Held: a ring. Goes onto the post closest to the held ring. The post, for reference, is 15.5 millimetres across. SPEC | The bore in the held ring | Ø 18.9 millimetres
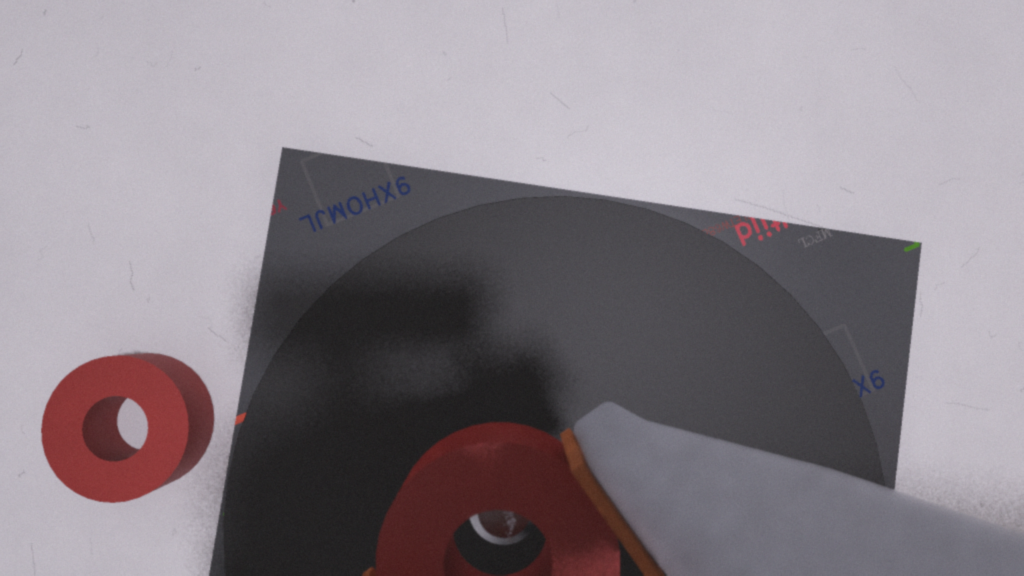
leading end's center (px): (500, 528)
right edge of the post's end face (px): (530, 511)
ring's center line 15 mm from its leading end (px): (498, 559)
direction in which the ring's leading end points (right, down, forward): [0.00, 0.00, 1.00]
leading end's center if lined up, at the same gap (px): (504, 527)
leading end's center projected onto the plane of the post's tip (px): (500, 511)
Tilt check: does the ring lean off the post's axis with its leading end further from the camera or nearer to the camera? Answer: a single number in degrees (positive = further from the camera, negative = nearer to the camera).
-3
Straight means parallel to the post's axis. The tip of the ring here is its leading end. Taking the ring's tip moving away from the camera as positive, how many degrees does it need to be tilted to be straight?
3°
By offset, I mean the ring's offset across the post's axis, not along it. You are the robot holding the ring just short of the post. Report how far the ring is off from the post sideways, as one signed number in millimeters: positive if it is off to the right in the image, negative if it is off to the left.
-0.8 mm
